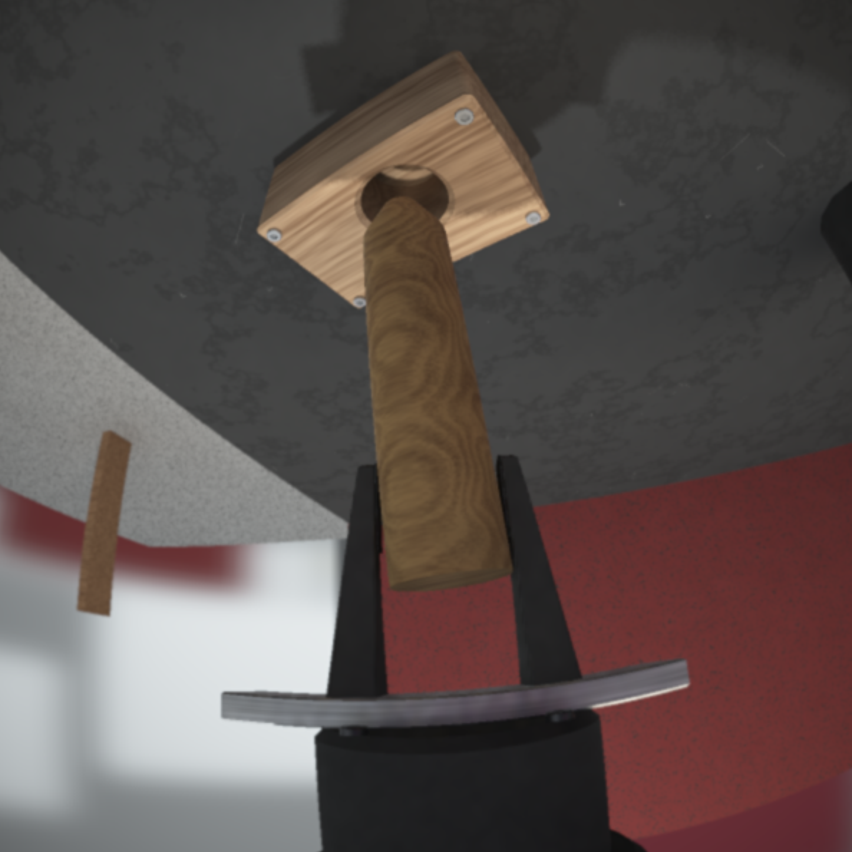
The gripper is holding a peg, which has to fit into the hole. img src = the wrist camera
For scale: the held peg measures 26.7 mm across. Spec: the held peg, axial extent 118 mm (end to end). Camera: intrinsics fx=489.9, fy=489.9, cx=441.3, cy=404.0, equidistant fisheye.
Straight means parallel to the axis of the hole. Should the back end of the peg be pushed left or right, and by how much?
Left, 4°
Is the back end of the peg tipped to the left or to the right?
right
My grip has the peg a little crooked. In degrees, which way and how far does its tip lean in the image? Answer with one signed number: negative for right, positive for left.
4°
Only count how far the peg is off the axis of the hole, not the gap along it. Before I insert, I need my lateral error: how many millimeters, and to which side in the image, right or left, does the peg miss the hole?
1 mm, left
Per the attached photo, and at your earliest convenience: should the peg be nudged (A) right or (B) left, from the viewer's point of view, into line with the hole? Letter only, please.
A
